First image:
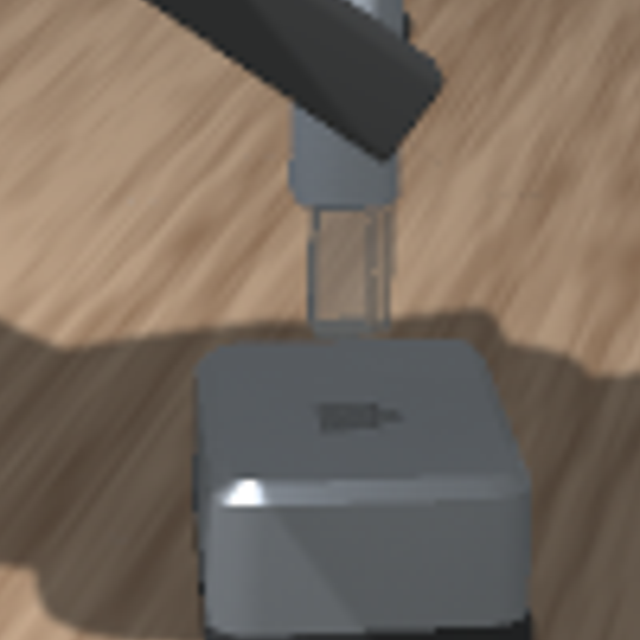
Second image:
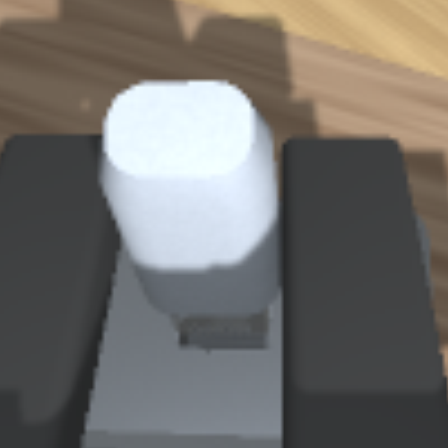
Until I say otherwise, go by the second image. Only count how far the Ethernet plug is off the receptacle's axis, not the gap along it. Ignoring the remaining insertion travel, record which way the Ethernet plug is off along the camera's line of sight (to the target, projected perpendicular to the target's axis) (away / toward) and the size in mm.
Toward, 1.3 mm
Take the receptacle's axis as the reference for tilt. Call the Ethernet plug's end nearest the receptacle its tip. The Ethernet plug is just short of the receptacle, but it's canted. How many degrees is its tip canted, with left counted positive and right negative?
-2°
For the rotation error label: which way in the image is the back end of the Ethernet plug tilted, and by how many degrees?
Left, 2°
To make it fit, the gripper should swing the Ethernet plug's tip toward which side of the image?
Left
